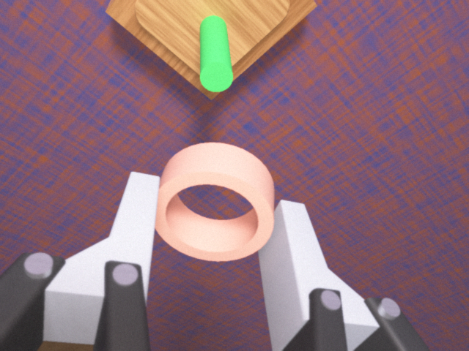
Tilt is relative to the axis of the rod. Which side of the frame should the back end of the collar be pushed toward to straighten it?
Right

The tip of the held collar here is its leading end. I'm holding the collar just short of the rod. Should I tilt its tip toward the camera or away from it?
Toward the camera.

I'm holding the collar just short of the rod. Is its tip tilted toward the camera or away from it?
Away from the camera.

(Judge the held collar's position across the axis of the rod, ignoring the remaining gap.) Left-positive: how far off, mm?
2 mm
